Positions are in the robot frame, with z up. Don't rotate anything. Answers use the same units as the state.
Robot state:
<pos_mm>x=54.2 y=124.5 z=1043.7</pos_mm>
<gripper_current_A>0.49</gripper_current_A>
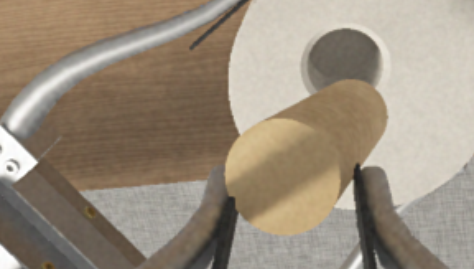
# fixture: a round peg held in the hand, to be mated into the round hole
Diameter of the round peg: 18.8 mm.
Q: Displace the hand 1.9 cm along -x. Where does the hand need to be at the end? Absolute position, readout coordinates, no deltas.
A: x=35.2 y=124.5 z=1043.7
